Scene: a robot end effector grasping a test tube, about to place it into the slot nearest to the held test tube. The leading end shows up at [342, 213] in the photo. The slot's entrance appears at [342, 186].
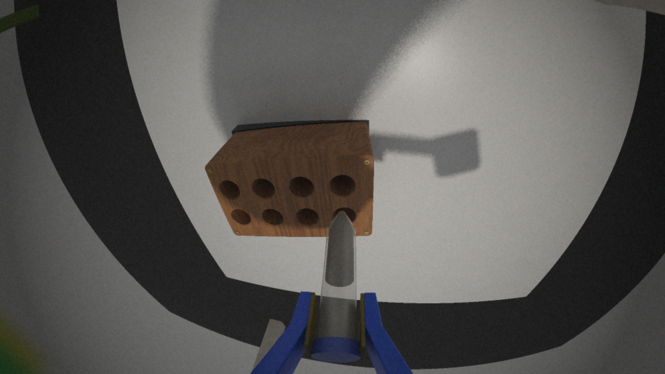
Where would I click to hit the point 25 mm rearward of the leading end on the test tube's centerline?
[341, 240]
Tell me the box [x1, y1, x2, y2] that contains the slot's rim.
[329, 175, 355, 196]
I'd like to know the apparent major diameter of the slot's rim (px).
26
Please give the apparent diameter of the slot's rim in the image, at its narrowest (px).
21
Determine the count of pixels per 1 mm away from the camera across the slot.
1.0
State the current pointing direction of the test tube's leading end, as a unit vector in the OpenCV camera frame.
[0.05, -0.59, 0.80]
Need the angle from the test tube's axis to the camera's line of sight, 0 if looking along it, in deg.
43
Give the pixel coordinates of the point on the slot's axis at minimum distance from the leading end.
[341, 209]
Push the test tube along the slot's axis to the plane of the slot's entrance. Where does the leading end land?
[342, 190]
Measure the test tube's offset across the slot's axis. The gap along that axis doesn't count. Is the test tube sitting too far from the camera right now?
Yes
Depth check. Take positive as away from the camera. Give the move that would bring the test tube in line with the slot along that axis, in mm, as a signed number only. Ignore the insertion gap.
-4
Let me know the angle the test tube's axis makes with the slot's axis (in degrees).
0
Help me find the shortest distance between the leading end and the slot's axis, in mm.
4
